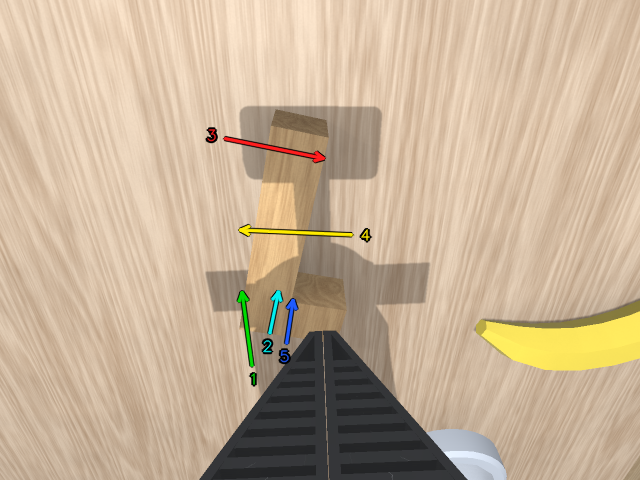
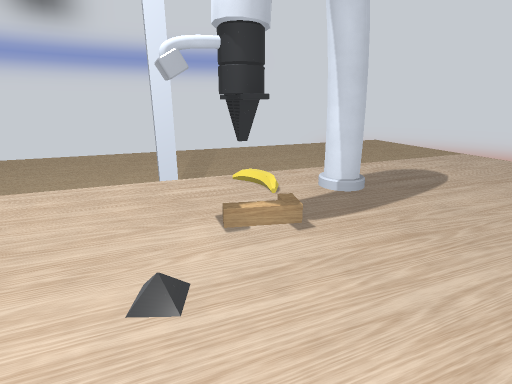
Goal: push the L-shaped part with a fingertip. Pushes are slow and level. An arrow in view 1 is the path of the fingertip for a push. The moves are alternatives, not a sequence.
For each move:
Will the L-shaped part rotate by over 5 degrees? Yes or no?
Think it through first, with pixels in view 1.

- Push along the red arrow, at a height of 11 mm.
Center of mass: (287, 249)
Path: (225, 138) to (323, 158)
Looking along the push, its line passes 49 mm left of the center of mass.
Pushing on the left turns it clockwise.
Answer: Yes

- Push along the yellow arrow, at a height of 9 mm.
Center of mass: (287, 249)
Path: (351, 234) to (240, 230)
Looking along the push, its line passes 8 mm right of the center of mass.
Pushing on the right turns it counterclockwise.
Answer: Yes
